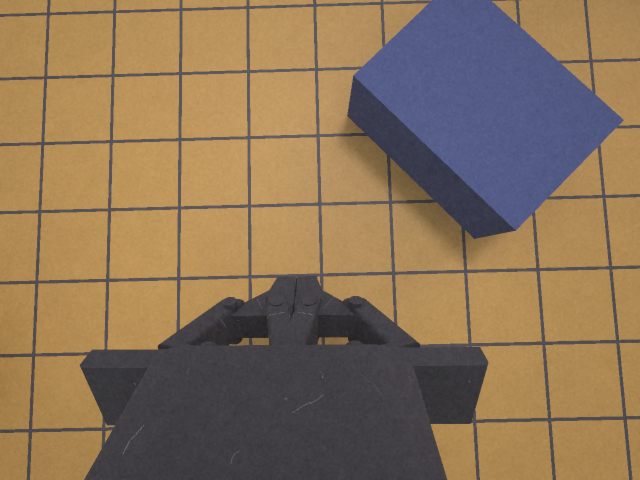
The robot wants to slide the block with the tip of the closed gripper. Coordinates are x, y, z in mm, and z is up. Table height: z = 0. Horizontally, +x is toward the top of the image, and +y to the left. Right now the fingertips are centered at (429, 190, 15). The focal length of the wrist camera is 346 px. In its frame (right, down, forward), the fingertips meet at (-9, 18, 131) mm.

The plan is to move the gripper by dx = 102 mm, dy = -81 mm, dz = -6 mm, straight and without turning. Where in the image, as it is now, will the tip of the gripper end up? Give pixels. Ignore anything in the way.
(493, 38)

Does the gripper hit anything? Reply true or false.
true
